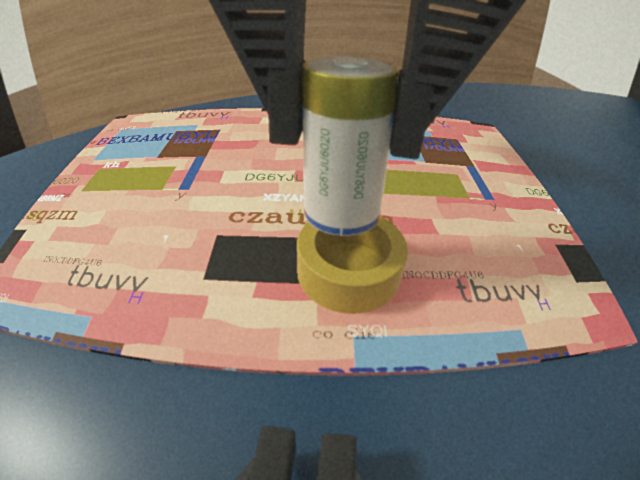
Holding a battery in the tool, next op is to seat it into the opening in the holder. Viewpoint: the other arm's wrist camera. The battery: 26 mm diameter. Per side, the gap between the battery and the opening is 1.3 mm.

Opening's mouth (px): (353, 242)
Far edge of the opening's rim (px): (355, 218)
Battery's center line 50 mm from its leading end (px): (350, 65)
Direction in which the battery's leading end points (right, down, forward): [-0.02, 0.76, 0.65]
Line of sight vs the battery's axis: 53.5 deg
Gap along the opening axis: 13.8 mm
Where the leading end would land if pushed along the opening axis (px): (339, 241)
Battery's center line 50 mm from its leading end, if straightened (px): (354, 66)

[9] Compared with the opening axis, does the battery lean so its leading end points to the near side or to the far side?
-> Near side

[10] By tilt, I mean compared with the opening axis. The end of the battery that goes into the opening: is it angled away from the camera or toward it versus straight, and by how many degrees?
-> Toward the camera, 1.5°
